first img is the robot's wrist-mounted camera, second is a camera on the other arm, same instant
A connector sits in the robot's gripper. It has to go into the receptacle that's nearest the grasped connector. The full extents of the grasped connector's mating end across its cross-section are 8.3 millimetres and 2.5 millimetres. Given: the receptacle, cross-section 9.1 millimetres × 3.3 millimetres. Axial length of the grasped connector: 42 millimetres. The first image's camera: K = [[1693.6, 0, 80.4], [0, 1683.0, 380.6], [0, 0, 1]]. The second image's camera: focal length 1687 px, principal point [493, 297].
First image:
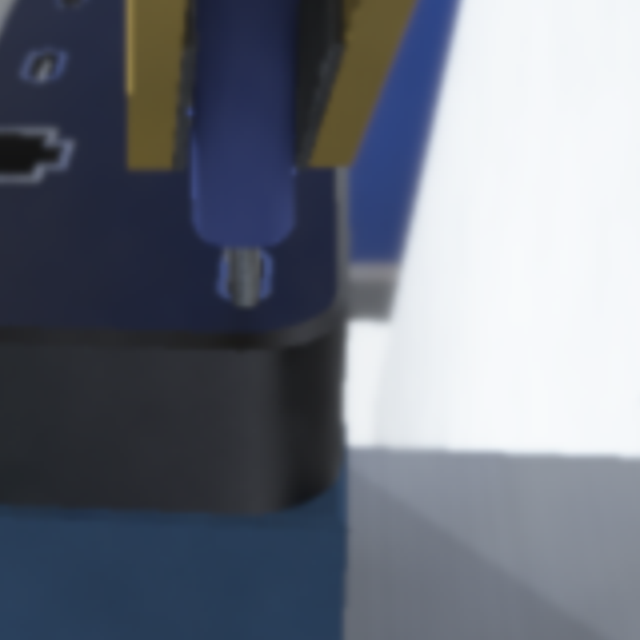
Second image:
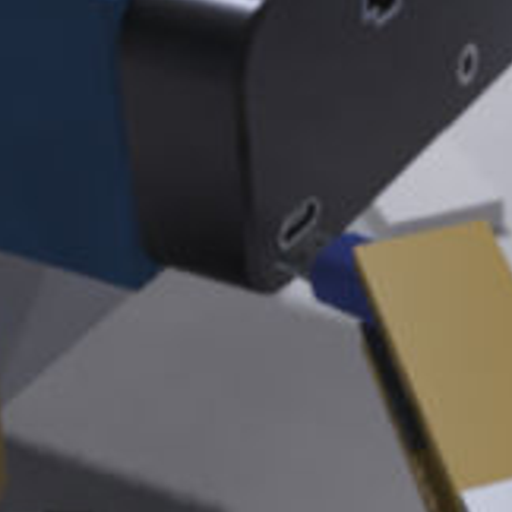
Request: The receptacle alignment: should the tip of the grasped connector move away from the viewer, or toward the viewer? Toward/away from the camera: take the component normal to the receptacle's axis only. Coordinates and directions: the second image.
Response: Away

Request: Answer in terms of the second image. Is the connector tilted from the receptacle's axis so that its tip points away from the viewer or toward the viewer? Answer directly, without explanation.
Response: Away
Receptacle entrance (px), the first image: [245, 275]
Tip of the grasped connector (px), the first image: [242, 280]
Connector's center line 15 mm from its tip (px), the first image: [242, 135]
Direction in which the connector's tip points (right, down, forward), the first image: [0.06, 0.76, 0.65]
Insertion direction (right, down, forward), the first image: [0.04, 0.86, 0.51]
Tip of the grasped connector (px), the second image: [293, 249]
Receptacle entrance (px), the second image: [299, 222]
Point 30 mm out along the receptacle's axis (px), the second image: [493, 275]
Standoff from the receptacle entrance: 3 mm
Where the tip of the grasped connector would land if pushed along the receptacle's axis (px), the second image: [276, 244]
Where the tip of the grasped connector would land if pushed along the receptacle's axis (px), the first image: [242, 306]

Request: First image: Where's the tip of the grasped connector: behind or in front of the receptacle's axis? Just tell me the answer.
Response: In front

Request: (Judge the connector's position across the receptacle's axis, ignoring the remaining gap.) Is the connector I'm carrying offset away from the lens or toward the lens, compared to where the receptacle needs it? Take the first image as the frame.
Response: It's offset toward the lens.
